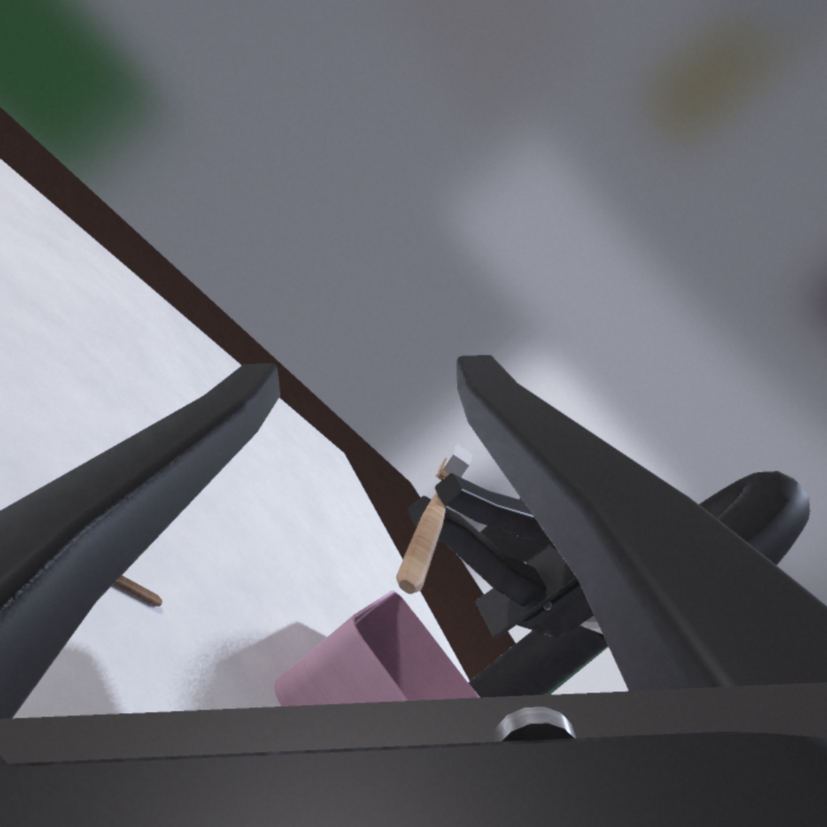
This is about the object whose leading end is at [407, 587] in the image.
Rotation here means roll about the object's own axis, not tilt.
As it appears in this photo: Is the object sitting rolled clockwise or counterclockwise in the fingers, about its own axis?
counterclockwise

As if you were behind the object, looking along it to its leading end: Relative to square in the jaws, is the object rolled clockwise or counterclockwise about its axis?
clockwise

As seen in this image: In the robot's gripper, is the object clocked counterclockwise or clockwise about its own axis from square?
counterclockwise

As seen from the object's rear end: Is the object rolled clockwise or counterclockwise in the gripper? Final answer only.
clockwise
